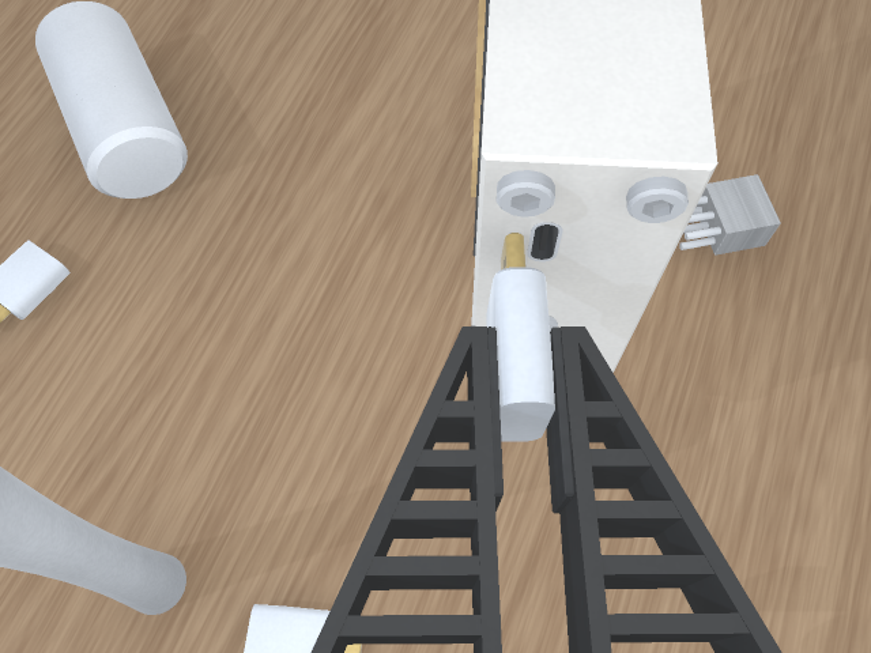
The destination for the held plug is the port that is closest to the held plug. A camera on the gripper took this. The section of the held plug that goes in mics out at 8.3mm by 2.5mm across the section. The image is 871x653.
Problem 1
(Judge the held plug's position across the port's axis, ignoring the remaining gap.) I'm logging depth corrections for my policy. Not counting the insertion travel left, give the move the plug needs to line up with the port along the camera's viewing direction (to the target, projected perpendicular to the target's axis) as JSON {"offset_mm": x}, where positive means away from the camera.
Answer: {"offset_mm": -1}

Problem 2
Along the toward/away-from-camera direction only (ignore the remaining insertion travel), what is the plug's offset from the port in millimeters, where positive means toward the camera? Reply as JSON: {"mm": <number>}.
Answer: {"mm": -1}

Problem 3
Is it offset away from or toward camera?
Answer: Away

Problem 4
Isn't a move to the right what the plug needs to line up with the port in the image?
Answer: Yes

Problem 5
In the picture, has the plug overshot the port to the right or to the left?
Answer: It has overshot to the left.

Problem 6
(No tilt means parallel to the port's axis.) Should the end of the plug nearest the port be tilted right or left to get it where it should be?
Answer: right

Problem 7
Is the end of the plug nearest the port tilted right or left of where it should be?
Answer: left

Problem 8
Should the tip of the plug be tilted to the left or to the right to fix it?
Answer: The tip should be tilted to the right.
